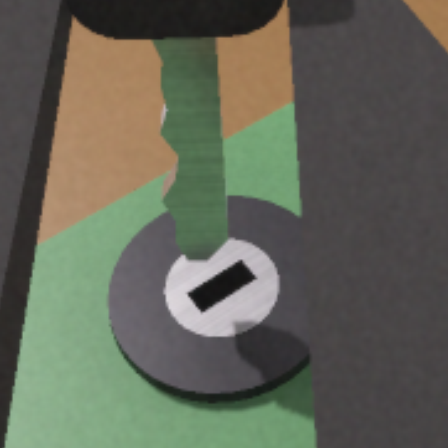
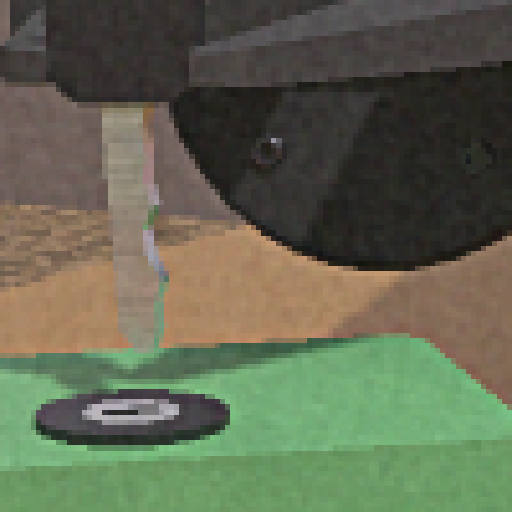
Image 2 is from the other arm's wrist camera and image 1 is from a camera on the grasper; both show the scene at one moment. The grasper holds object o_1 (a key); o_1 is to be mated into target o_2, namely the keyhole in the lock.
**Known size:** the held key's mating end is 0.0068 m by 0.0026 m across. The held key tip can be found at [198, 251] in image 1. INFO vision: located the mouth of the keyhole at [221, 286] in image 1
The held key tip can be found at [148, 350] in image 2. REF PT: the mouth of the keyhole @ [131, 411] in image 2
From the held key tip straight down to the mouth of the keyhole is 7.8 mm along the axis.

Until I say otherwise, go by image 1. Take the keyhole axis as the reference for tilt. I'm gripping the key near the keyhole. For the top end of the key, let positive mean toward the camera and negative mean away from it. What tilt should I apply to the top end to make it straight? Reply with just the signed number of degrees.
3

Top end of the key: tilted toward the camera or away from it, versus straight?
Away

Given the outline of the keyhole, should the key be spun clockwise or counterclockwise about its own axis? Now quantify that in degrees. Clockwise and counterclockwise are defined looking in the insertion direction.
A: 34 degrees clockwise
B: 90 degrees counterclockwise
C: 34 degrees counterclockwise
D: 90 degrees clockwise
C

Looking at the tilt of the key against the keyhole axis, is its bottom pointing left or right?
Left

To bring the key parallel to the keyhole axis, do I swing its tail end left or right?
Left

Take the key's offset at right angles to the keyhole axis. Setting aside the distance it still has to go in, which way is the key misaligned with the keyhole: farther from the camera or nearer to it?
Nearer

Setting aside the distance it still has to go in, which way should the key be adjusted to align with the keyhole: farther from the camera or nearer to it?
Farther

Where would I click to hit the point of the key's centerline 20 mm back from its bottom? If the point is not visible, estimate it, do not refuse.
[186, 110]

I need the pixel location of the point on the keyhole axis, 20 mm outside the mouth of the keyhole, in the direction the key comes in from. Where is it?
[205, 163]

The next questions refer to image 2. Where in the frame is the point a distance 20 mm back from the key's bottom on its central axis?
[136, 189]

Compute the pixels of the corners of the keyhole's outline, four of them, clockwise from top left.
[101, 410], [157, 407], [161, 412], [104, 415]

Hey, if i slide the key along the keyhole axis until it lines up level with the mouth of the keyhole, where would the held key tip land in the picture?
[148, 410]

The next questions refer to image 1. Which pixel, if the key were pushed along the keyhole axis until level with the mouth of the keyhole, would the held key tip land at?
[204, 296]

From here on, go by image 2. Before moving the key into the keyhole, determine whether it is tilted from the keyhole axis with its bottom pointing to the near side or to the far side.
Far side

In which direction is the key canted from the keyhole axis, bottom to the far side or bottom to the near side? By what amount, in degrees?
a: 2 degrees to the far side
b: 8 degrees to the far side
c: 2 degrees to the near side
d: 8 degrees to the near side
a
